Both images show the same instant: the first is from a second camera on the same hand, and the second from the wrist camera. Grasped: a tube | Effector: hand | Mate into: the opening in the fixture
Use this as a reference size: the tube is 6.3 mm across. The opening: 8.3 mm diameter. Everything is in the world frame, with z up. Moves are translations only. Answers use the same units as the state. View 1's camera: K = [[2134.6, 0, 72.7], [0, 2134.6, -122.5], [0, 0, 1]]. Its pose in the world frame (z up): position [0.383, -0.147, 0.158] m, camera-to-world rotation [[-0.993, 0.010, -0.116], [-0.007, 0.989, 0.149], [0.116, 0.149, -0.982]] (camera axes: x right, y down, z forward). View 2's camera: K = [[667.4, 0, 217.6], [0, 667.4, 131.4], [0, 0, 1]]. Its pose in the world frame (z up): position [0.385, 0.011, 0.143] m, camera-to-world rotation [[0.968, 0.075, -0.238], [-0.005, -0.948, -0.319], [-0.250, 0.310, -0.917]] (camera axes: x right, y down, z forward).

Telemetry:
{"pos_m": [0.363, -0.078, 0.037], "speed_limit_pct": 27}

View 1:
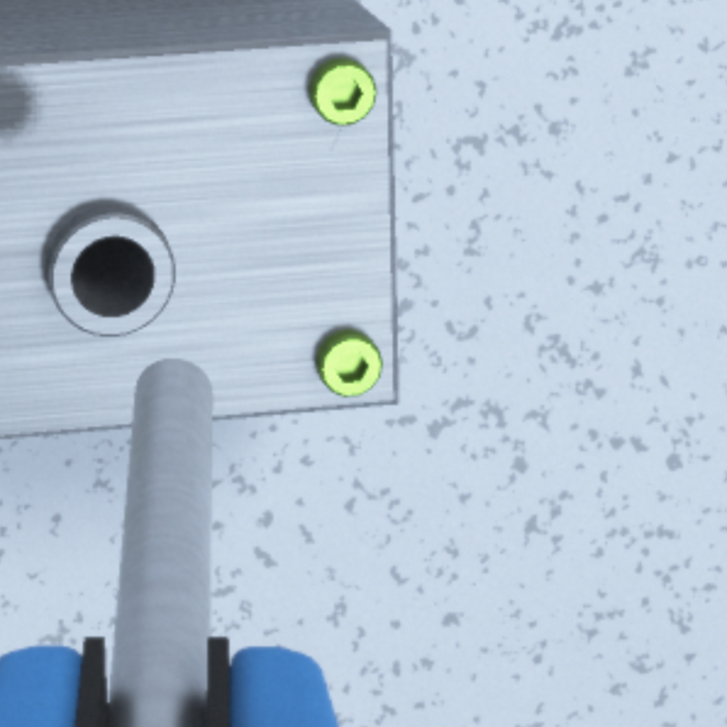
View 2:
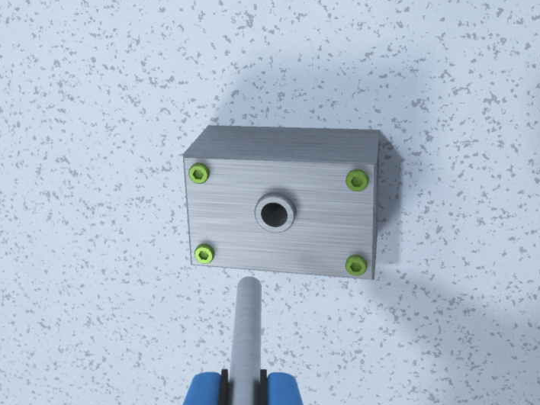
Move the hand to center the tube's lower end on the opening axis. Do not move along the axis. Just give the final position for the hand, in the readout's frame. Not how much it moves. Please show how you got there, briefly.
Now at [0.363, -0.078, 0.037]
Move by [0.000, 0.003, 0.000]
x: 0.363 + 0.000 = 0.363
y: -0.078 + 0.003 = -0.075
z: 0.037 + 0.000 = 0.037
So: [0.363, -0.075, 0.037]
